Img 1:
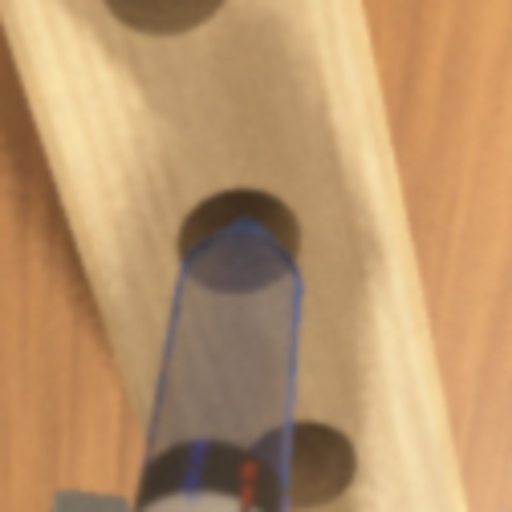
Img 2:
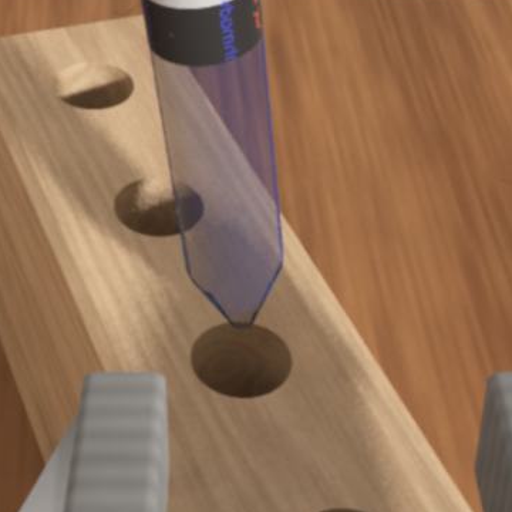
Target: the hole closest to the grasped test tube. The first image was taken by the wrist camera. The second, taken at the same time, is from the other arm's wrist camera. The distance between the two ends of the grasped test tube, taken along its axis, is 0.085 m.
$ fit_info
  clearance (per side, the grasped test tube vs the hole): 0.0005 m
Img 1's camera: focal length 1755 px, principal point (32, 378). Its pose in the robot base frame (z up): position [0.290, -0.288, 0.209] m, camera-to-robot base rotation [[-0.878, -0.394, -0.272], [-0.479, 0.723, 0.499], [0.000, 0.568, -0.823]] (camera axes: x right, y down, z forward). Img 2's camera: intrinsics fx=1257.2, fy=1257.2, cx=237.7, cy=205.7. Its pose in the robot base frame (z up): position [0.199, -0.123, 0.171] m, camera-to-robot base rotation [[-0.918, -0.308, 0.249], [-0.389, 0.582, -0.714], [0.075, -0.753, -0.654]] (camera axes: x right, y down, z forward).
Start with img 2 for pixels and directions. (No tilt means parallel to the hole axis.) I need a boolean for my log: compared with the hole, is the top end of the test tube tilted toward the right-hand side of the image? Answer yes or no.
no
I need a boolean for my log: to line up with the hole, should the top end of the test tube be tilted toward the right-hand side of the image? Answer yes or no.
yes
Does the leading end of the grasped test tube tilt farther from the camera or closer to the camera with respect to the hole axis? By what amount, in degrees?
farther, 2°
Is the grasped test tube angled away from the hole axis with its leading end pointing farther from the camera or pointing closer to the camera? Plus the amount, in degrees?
farther, 2°
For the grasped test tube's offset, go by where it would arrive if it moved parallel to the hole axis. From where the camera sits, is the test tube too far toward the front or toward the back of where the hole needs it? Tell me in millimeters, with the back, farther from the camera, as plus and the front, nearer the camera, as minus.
+3 mm
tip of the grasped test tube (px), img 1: (246, 231)
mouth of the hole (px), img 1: (239, 242)
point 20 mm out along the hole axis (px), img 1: (260, 354)
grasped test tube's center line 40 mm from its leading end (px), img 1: (213, 484)
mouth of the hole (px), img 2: (241, 358)
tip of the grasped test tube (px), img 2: (242, 320)
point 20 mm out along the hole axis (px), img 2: (255, 236)
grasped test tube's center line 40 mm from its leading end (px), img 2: (207, 48)
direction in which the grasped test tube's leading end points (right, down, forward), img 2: [0.09, 0.74, 0.67]
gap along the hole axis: 3 mm
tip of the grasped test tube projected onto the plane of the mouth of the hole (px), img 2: (240, 339)
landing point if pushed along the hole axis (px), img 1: (243, 214)
